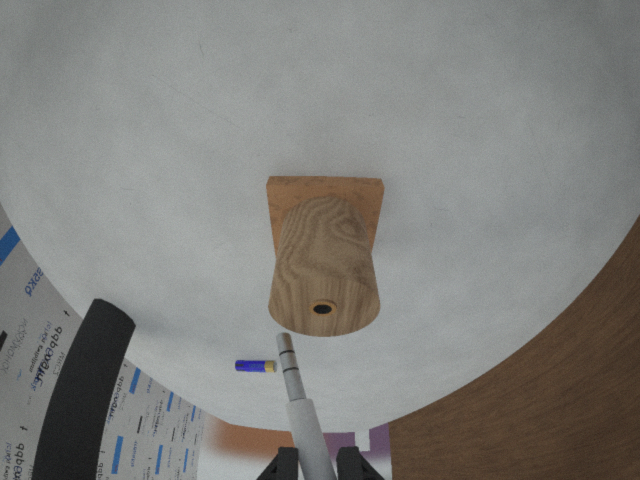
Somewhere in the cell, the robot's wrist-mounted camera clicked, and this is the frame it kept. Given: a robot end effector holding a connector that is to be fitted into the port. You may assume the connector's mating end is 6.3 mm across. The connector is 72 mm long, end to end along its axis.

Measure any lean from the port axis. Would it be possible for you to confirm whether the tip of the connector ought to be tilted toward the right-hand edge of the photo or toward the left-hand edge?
It ought to be tilted toward the right-hand edge.

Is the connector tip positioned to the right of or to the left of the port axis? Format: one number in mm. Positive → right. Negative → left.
-14

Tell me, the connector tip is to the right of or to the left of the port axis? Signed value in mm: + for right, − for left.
-14

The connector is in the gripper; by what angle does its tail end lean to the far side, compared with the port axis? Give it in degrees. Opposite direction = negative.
-4

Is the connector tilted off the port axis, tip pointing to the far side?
yes

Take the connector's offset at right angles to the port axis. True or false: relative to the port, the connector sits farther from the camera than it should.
True

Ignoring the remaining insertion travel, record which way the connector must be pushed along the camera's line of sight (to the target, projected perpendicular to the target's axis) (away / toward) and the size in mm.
Toward, 21 mm

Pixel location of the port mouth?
(322, 309)

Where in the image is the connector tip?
(282, 334)

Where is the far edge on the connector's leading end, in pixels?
(283, 337)

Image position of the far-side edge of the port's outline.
(321, 314)

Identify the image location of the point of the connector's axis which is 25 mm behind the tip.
(295, 390)

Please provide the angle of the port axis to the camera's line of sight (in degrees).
58

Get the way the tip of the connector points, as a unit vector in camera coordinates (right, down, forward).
[-0.26, -0.62, 0.74]

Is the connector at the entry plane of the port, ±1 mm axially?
yes

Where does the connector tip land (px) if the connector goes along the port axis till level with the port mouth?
(283, 333)
